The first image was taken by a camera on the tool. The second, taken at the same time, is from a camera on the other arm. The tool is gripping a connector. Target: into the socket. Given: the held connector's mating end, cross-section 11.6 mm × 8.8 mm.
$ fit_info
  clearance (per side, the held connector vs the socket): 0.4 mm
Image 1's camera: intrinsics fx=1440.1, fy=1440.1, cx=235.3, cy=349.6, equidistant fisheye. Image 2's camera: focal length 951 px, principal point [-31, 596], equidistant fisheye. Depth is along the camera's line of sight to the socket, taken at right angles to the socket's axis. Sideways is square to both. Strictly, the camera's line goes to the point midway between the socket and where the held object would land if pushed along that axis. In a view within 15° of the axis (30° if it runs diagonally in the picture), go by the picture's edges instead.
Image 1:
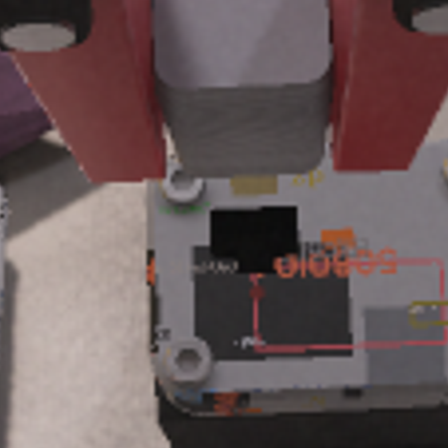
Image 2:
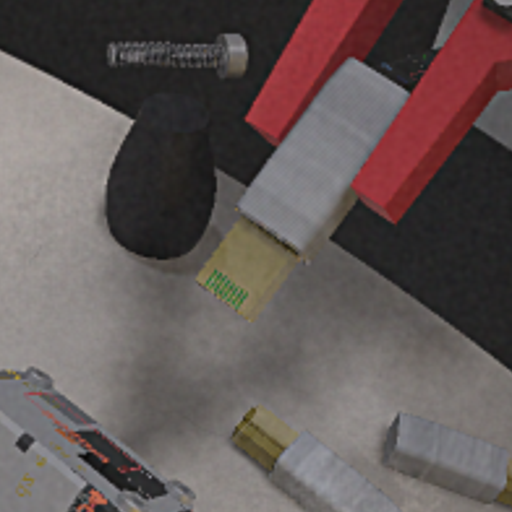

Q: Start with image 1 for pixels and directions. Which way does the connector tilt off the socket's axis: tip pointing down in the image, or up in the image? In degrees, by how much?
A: 6° up

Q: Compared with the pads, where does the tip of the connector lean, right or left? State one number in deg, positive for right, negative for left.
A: 1

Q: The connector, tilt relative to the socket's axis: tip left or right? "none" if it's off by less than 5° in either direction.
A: none
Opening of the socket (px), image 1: [254, 232]
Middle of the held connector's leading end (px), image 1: [252, 148]
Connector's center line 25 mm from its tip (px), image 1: [247, 94]
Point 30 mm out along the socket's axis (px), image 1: [252, 170]
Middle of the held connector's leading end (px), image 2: [223, 302]
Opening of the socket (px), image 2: [107, 472]
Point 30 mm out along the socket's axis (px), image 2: [195, 344]
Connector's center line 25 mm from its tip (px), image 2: [303, 193]
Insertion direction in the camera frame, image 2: [-0.48, 0.73, 0.48]
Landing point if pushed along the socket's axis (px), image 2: [107, 472]
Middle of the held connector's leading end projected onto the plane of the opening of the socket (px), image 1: [255, 233]
